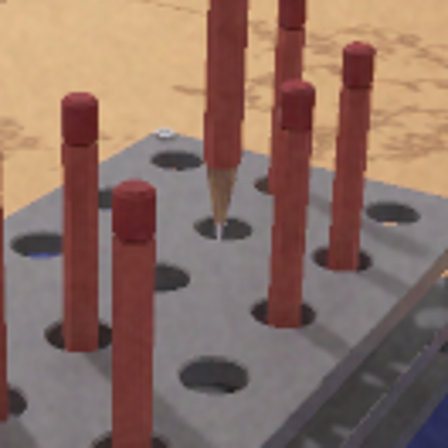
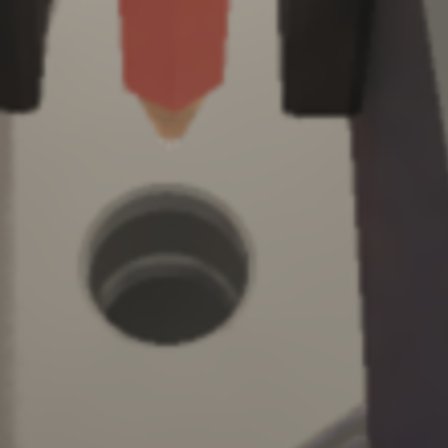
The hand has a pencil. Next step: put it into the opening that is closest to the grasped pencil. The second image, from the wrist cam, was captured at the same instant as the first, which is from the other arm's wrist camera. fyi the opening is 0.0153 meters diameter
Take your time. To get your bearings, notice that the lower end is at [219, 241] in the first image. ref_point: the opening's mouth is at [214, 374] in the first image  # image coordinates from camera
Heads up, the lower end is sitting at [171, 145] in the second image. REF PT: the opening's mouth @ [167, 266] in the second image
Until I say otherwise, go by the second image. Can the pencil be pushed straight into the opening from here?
Yes. It's lined up and straight, so slide it straight in.
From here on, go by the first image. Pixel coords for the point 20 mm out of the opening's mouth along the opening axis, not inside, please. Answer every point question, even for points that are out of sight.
[218, 292]
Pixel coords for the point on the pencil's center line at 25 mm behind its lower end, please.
[223, 128]
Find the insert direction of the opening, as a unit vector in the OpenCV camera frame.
[-0.06, 0.90, 0.42]
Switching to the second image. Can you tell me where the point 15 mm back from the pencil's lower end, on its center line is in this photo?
[171, 74]
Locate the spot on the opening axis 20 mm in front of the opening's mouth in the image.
[167, 201]
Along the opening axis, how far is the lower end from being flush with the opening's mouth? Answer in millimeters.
31.4 mm
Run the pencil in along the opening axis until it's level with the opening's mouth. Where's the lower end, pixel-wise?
[170, 256]
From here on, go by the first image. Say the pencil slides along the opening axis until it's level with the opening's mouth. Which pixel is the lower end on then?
[213, 372]
